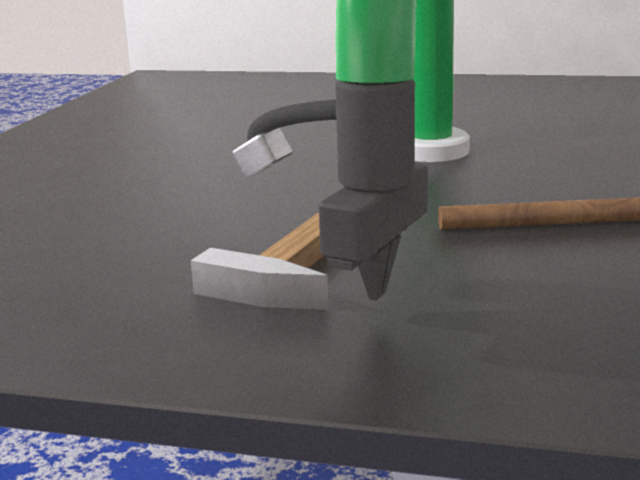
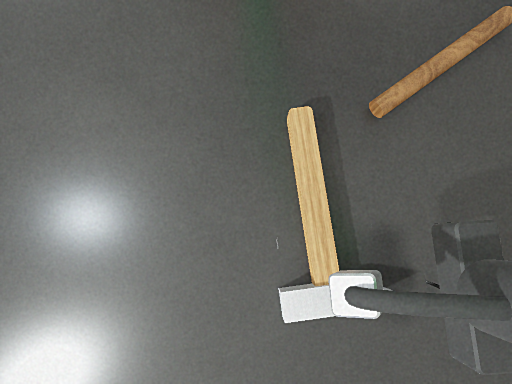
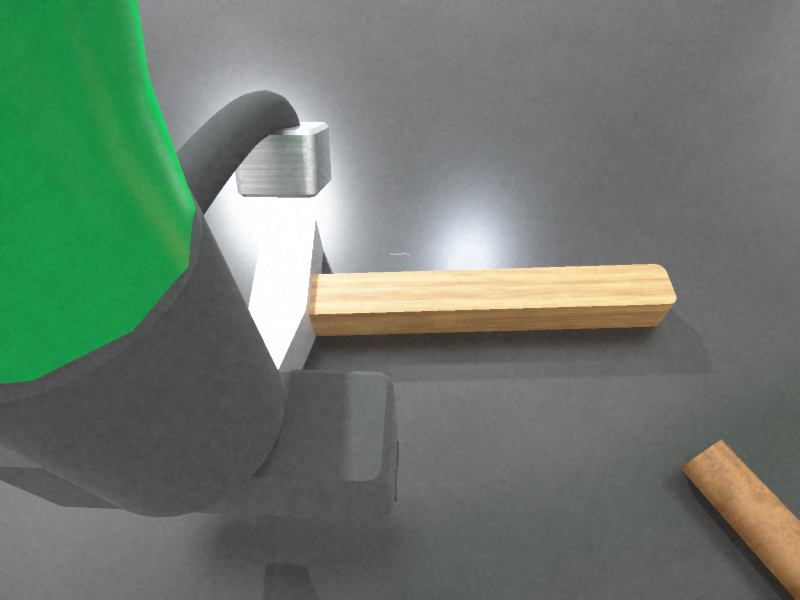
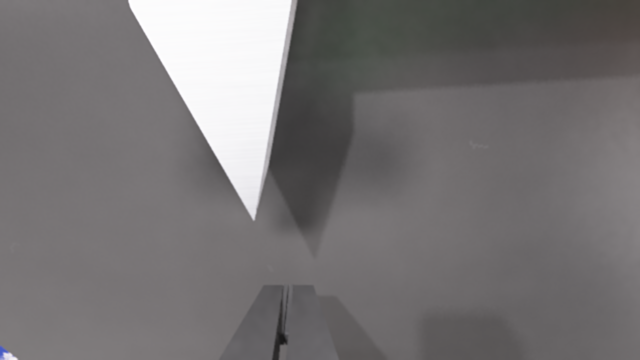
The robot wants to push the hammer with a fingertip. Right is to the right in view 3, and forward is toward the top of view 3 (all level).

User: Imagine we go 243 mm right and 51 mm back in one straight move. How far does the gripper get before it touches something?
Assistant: About 205 mm
